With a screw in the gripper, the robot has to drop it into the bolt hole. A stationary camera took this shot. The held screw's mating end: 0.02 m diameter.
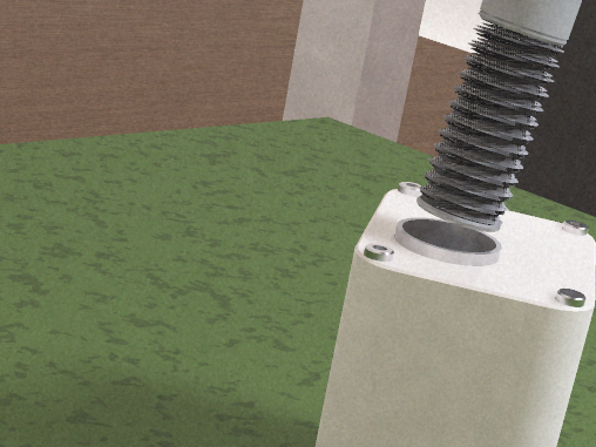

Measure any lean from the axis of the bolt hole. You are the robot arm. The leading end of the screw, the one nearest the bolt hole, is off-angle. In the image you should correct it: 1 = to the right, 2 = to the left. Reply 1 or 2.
1
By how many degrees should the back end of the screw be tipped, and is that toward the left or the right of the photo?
6°, toward the left.
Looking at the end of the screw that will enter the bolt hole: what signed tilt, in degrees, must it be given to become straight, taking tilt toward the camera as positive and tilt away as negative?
-5°
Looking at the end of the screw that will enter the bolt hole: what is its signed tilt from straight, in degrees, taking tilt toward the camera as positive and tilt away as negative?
5°
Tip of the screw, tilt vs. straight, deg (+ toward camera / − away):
5°
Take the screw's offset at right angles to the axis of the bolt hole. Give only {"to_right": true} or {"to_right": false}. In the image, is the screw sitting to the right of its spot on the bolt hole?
{"to_right": true}
